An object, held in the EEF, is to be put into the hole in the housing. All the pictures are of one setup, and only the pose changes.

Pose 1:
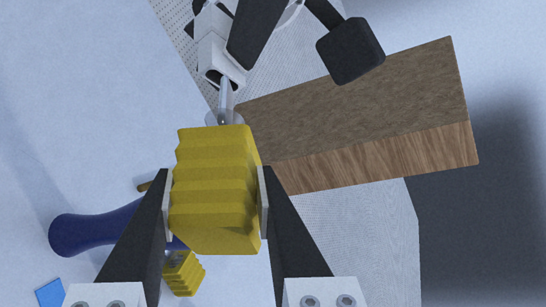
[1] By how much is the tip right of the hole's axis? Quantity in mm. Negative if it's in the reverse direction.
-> 2.3
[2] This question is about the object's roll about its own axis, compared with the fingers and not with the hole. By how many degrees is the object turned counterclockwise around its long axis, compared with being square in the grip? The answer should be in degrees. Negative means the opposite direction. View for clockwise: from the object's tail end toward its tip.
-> 13
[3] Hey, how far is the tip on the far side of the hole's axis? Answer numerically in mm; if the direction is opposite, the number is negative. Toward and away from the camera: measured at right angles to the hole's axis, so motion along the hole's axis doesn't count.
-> -5.0
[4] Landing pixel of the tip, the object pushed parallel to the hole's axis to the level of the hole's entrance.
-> (227, 72)

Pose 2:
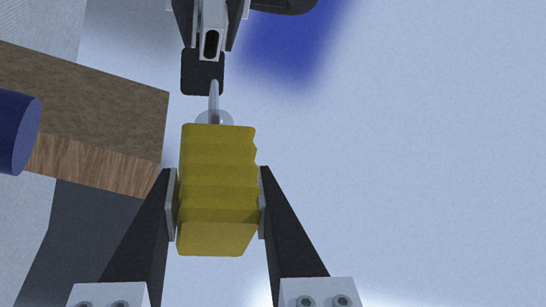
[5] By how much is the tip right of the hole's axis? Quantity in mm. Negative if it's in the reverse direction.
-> 0.8
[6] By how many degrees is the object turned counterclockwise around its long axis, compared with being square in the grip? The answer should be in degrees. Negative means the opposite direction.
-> -9
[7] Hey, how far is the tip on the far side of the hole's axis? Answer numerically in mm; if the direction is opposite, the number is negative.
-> -0.5
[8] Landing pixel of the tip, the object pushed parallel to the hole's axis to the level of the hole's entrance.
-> (212, 44)

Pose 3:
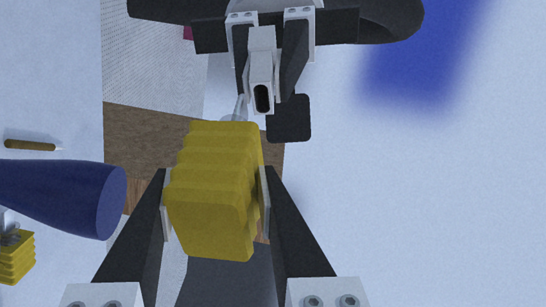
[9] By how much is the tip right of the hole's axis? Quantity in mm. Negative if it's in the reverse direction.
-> -7.8
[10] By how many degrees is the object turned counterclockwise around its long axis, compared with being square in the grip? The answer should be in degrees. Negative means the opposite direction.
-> 8
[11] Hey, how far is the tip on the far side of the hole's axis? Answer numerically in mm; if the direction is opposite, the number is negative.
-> 1.3
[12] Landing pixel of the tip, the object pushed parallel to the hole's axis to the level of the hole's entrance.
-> (244, 100)

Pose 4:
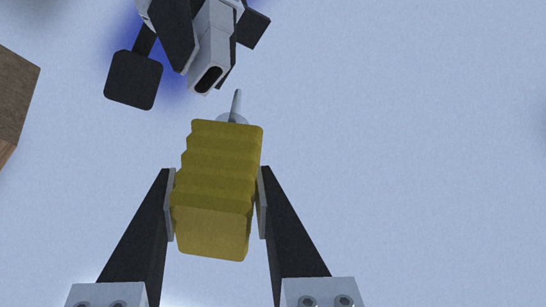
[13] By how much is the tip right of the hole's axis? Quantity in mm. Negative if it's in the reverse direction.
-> 12.9
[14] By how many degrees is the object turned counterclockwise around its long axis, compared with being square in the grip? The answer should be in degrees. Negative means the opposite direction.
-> -1
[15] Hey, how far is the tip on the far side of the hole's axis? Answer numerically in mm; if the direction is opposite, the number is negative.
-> 11.3
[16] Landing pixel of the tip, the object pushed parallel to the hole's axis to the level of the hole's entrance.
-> (238, 96)

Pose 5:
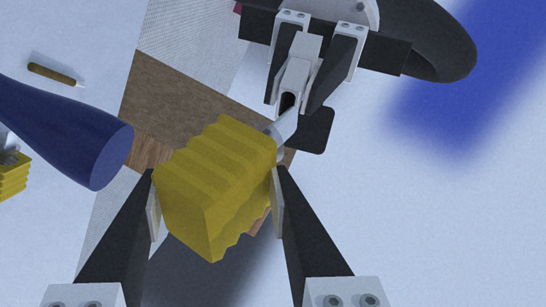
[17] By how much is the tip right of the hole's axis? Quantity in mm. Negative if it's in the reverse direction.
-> 5.0
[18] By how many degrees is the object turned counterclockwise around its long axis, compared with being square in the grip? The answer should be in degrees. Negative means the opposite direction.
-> 4
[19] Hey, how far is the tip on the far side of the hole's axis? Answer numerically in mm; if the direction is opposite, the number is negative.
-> -0.6
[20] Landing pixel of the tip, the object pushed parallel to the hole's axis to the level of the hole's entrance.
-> (297, 109)

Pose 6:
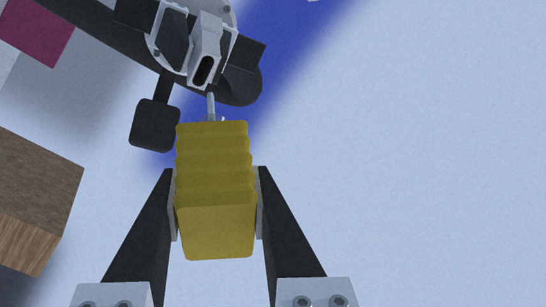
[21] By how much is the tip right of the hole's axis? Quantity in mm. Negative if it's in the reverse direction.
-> 3.3
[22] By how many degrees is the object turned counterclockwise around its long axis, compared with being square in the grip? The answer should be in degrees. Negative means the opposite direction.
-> 0
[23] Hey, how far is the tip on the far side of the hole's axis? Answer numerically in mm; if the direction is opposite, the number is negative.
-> 2.9
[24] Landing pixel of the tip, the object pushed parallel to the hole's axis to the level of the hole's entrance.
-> (210, 76)

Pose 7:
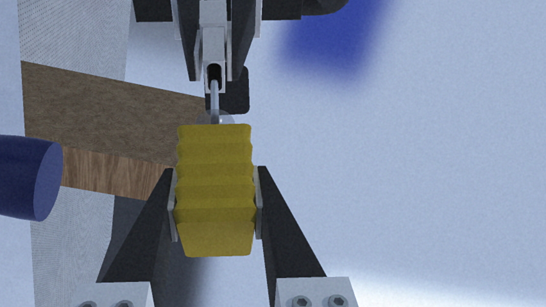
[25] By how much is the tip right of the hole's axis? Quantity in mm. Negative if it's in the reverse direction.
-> 0.0
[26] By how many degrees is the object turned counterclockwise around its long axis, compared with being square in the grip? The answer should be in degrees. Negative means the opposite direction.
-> 0
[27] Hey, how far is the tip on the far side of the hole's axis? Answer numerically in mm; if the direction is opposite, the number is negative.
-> 0.0
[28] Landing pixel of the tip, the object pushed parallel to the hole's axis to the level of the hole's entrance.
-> (214, 77)

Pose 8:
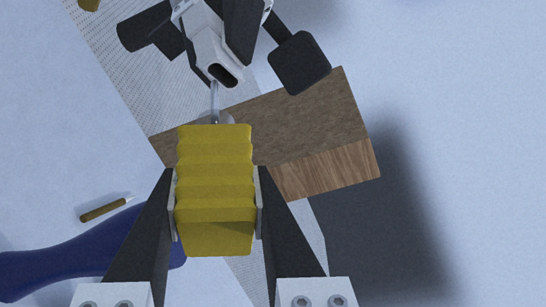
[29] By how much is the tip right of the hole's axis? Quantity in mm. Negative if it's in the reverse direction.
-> -5.1
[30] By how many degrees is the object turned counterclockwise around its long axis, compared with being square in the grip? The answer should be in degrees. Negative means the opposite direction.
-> 0
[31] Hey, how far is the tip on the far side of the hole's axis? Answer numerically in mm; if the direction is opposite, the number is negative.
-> 3.7
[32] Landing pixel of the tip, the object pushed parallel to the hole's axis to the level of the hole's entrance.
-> (213, 85)
